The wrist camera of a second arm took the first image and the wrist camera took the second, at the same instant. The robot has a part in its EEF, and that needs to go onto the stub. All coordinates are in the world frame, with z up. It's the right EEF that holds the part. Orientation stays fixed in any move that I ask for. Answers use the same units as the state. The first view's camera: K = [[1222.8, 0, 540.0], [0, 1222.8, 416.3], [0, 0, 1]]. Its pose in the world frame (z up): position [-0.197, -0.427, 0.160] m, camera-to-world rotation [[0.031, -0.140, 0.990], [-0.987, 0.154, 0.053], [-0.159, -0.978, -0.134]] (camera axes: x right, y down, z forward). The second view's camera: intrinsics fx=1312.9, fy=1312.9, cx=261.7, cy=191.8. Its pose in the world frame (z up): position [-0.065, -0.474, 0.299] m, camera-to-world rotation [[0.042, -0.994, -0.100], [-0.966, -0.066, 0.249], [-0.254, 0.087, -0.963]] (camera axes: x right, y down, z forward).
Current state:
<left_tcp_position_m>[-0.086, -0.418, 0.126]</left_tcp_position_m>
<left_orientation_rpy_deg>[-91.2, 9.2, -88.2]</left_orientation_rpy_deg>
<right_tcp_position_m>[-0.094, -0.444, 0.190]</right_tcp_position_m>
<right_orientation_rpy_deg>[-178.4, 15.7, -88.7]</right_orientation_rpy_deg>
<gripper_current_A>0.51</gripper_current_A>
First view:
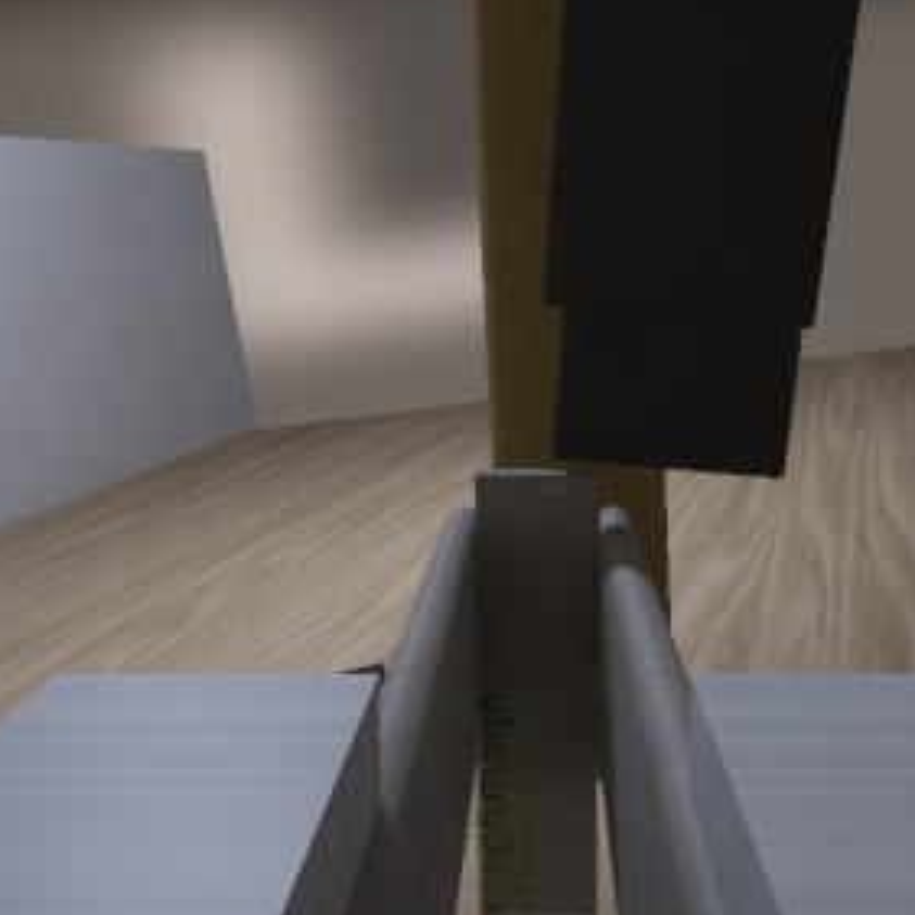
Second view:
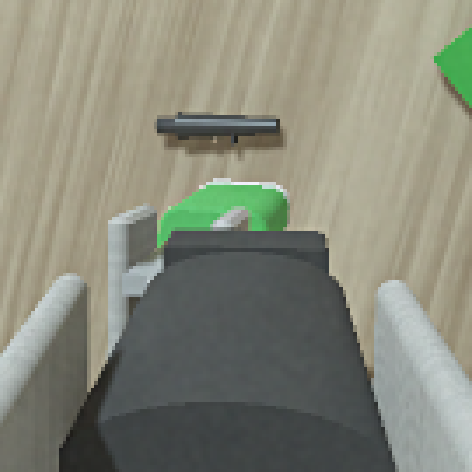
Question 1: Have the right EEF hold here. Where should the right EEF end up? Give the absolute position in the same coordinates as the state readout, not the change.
[-0.094, -0.444, 0.190]

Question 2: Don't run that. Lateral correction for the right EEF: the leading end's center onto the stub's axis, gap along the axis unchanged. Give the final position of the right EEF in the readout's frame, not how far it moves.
[-0.096, -0.433, 0.192]
